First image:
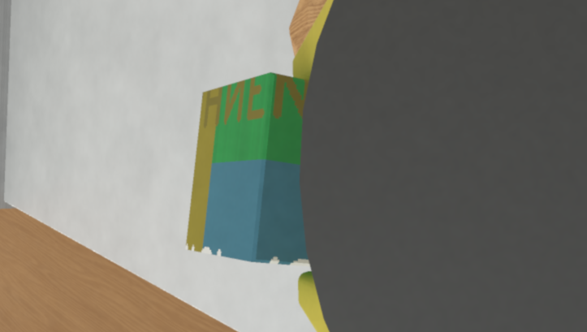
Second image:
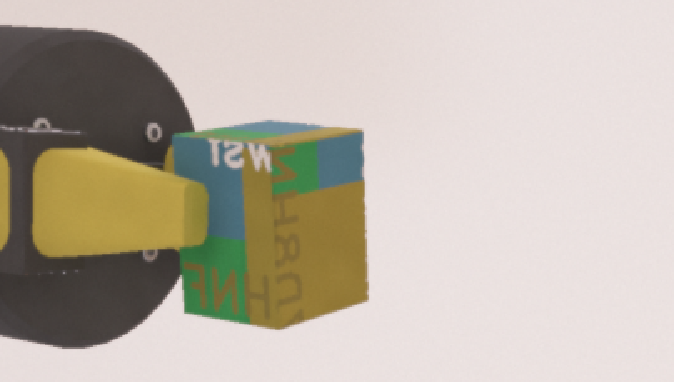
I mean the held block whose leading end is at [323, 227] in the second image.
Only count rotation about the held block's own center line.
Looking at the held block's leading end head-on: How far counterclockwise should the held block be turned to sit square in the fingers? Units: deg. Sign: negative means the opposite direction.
-8

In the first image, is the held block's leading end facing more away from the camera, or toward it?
Away

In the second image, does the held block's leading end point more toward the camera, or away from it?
Toward

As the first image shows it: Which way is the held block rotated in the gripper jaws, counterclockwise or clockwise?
Clockwise
